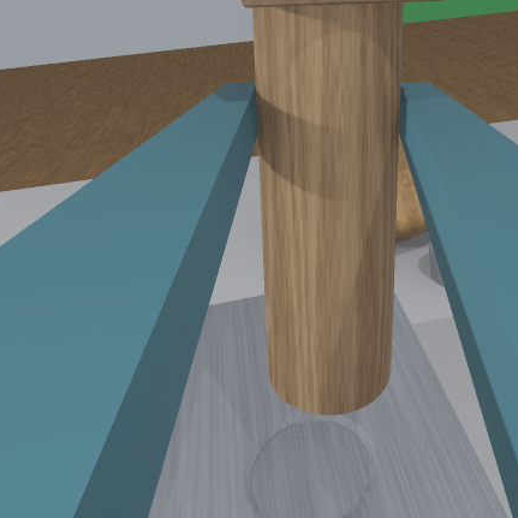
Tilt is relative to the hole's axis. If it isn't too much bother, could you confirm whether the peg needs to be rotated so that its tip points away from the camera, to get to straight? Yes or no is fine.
No
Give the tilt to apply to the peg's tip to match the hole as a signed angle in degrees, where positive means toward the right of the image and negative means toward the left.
+5°
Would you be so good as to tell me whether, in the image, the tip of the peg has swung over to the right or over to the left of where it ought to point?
It has swung 5° over to the left.
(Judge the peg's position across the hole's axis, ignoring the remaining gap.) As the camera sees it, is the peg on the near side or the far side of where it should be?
the far side
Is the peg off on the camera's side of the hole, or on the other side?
the other side
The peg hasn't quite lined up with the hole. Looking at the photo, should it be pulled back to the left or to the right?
It should be pulled back to the left.
